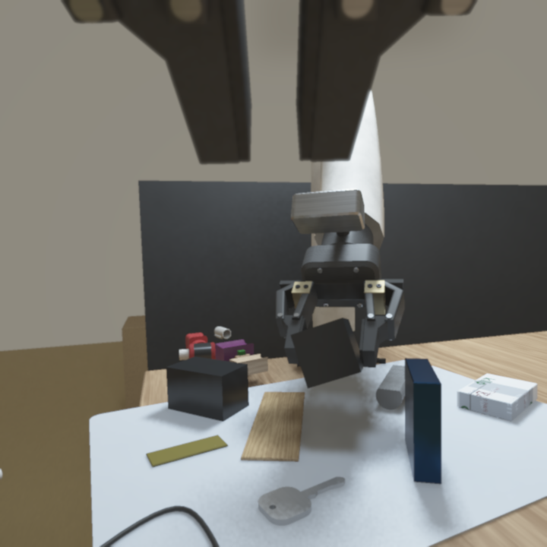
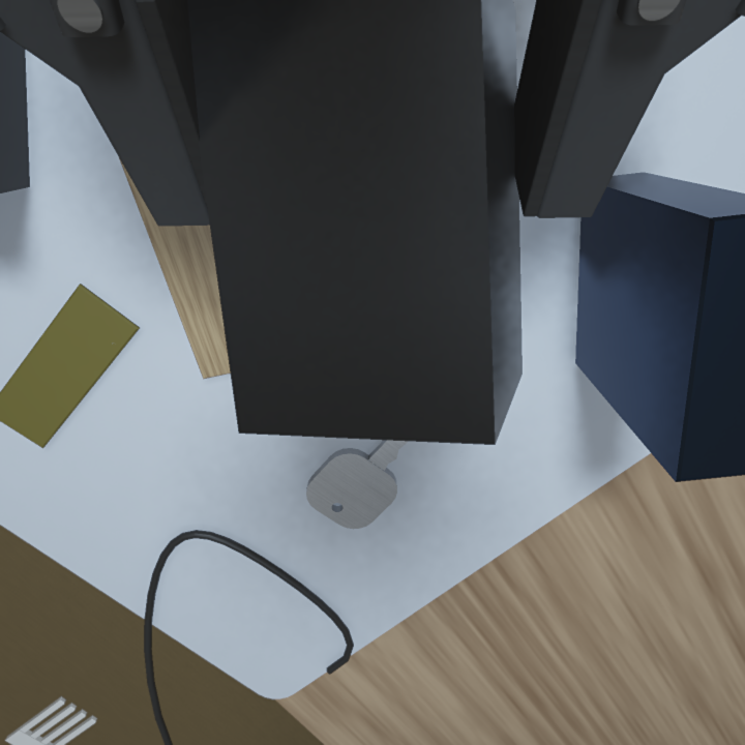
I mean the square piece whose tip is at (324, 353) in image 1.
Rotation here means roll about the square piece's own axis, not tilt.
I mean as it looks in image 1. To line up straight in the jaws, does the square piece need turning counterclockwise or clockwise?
Clockwise
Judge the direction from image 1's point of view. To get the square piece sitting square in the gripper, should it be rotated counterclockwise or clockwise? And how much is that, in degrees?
Clockwise, 19.2 degrees
